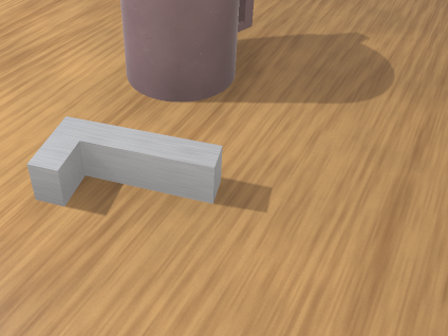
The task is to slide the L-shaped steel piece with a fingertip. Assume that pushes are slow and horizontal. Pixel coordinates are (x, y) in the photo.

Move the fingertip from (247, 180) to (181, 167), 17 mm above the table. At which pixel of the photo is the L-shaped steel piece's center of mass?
(120, 160)

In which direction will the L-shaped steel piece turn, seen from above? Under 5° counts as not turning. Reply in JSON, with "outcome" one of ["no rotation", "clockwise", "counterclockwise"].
{"outcome": "no rotation"}
